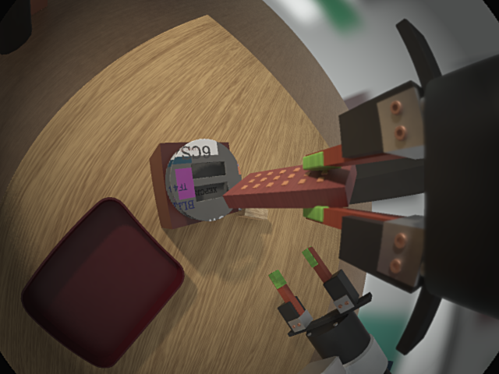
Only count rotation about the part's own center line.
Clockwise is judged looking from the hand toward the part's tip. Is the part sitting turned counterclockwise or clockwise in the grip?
counterclockwise

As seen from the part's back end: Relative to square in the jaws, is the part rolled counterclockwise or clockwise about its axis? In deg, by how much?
counterclockwise, 30 degrees

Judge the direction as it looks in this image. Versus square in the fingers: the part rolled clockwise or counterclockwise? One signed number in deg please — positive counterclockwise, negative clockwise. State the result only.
30
